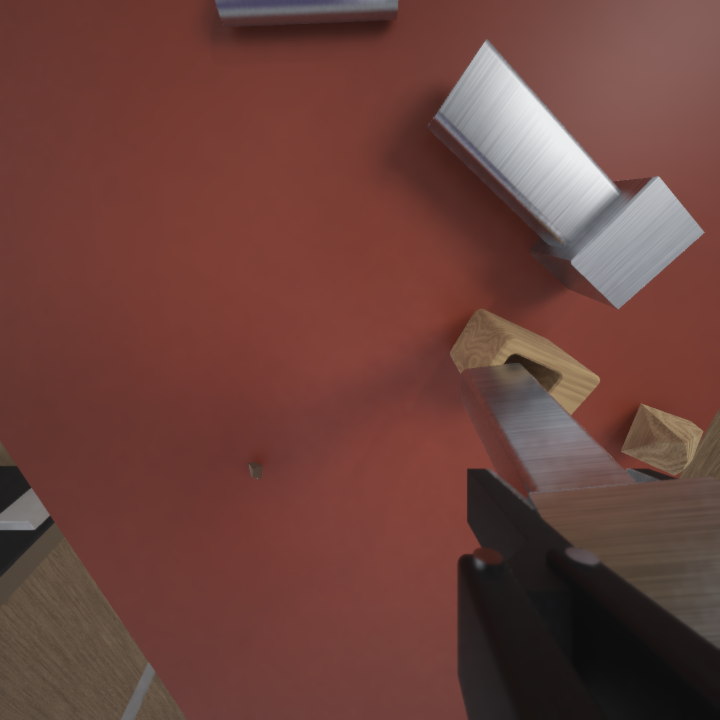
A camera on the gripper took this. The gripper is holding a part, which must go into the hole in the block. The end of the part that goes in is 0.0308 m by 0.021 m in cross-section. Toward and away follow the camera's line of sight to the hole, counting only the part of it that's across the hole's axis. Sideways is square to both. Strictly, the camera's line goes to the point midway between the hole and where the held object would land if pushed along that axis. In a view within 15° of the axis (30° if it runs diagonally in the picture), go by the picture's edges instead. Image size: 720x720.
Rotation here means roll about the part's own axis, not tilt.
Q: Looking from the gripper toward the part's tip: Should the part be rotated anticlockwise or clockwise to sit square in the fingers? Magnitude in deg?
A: Clockwise, 8 deg

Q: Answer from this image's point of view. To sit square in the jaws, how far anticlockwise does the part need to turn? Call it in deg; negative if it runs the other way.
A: -8
